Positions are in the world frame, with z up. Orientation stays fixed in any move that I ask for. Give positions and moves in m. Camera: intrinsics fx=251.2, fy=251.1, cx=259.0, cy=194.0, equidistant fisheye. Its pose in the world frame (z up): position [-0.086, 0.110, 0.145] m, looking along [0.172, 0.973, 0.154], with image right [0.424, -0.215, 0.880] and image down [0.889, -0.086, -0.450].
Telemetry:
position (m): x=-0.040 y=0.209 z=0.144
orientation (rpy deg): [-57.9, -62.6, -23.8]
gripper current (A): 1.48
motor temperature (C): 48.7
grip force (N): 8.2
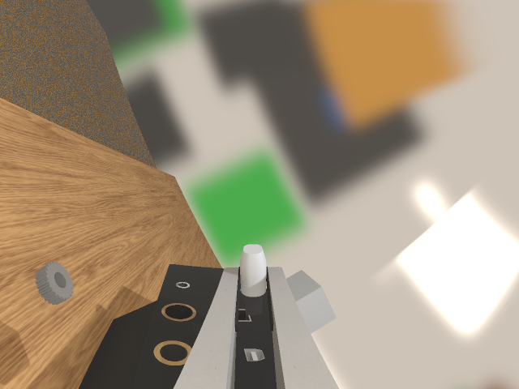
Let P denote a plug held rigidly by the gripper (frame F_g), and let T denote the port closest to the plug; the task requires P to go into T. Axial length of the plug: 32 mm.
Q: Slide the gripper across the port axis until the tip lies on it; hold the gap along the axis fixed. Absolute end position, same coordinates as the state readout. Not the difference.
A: x=-0.040 y=0.200 z=0.145
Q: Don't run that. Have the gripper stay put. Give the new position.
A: x=-0.040 y=0.209 z=0.144
